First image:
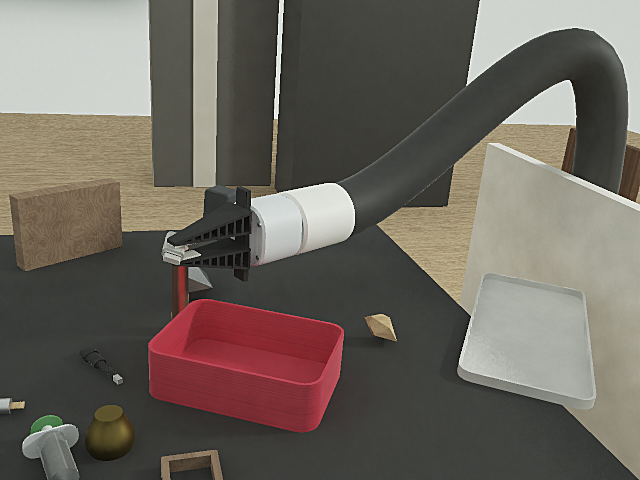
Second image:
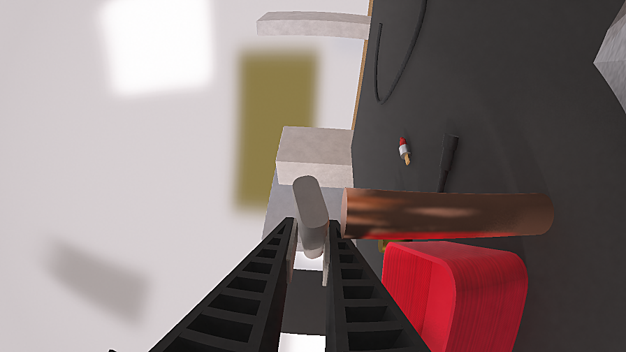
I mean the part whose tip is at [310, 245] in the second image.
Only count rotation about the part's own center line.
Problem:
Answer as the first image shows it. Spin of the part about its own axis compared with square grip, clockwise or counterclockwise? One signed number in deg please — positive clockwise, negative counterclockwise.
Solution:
19
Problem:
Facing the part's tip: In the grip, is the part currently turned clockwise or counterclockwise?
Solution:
clockwise
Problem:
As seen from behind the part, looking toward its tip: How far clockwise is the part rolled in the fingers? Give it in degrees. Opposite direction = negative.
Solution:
-19
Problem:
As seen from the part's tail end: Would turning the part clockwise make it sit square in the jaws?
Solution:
yes
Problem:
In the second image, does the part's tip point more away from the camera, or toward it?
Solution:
away
